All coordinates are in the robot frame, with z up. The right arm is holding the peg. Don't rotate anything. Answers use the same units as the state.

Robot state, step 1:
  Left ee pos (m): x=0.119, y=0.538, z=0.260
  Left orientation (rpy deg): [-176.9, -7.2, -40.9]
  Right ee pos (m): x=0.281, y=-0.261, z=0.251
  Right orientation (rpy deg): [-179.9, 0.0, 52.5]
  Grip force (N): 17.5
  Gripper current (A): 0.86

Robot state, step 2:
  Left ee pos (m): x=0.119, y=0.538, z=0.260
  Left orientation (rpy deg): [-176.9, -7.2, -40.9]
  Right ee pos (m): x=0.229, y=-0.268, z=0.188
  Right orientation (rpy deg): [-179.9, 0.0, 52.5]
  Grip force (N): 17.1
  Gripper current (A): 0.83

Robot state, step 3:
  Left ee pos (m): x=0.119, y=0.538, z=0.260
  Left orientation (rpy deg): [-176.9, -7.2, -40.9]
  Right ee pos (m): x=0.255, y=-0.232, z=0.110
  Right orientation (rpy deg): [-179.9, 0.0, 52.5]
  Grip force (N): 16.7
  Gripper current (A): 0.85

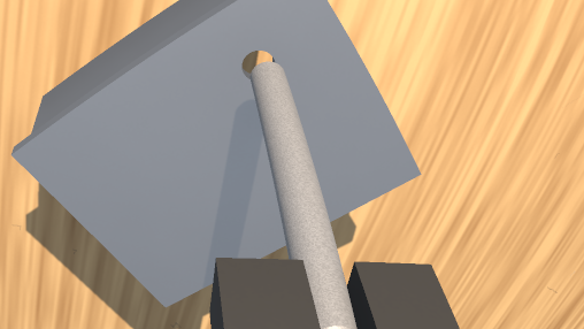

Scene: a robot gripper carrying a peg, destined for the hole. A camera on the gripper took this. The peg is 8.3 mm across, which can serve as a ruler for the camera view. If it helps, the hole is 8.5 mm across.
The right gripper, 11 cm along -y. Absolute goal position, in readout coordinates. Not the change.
x=0.255, y=-0.342, z=0.110
